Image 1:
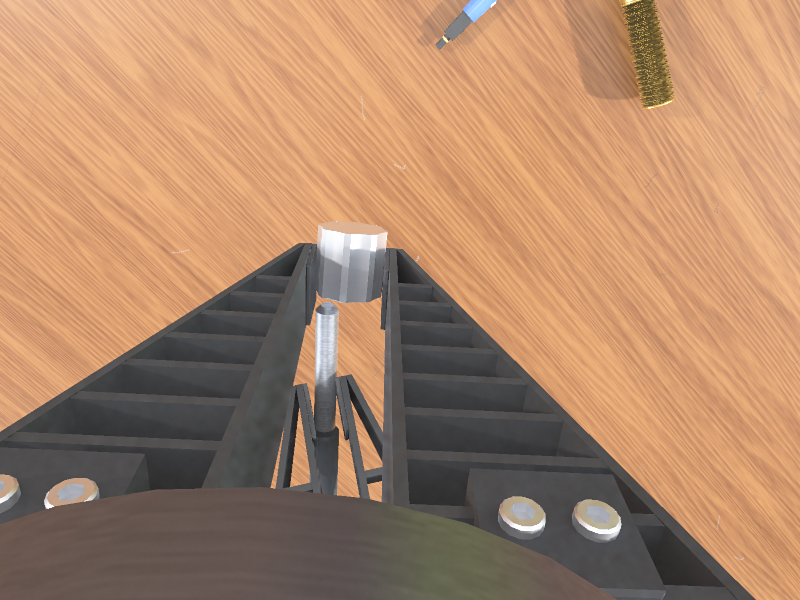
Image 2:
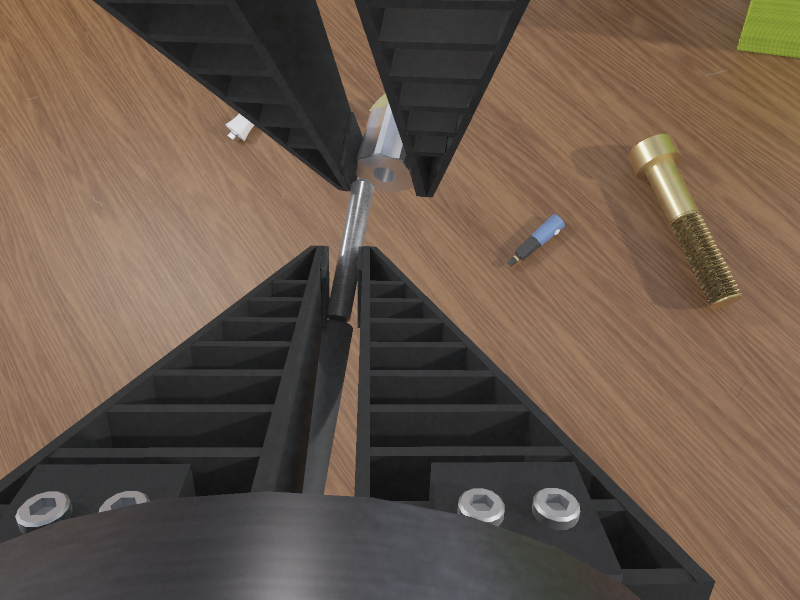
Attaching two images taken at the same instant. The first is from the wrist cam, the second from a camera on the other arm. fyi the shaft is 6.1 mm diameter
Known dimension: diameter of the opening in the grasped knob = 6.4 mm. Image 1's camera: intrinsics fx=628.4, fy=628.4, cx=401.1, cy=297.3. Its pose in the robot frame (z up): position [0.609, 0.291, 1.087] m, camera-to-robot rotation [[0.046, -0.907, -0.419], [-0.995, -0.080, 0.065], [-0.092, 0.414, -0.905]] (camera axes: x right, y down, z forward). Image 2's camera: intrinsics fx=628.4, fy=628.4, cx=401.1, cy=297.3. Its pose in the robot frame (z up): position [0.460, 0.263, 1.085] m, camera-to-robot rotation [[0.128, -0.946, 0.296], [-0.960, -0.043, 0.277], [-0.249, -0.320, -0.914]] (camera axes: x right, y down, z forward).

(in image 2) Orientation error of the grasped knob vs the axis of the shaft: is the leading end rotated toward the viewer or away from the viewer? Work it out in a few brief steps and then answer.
Leading end at [384, 174]
10 mm back along its center line: [392, 145]
If it were straight, that would be at [390, 142]
The difference has a component of 2.7 px away from the viewer
At about 1.83 px/mm, that's 2.7 / 1.83 = 1.5 mm
Its back end leans asin(1.5 / 10) = 9° that way, so its leading end points toward the viewer
Answer: Toward
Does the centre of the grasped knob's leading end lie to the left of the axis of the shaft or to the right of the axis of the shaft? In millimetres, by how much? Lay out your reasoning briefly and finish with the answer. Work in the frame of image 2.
Leading end at [384, 174], shaft at [363, 181]
Gap along the axis ≈ 3.0 mm
Pushed straight on, it lands at [382, 184]
Its miss has a component of 19.4 px to the right
Scale that way ≈ 3.72 px/mm
Offset = 19.4 / 3.72 = 5.2 mm
Answer: Right, 5.2 mm
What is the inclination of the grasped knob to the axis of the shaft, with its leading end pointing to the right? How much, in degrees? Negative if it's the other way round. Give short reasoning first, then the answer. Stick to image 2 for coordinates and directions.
Leading end at [384, 174]
10 mm back along its center line: [392, 145]
If it were straight, that would be at [390, 142]
The difference has a component of 2.7 px to the right
At about 3.63 px/mm, that's 2.7 / 3.63 = 0.7 mm
Its back end leans asin(0.7 / 10) = 4° that way, so its leading end points to the left
Answer: -4
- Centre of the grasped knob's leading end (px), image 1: [347, 293]
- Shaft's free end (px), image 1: [327, 304]
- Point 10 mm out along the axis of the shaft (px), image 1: [328, 269]
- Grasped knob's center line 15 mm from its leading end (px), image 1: [352, 236]
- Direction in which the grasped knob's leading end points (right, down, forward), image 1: [-0.10, 0.95, 0.28]
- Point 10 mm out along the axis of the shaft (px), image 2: [369, 148]
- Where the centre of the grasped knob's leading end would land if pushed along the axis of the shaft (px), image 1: [347, 304]
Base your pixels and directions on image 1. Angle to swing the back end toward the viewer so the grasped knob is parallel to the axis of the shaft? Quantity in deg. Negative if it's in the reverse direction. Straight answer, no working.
9
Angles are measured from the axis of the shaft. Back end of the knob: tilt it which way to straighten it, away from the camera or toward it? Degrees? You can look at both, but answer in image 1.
Toward the camera, 9°
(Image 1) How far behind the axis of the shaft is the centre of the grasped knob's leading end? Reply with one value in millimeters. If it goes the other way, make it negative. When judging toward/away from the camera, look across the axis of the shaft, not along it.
0.9
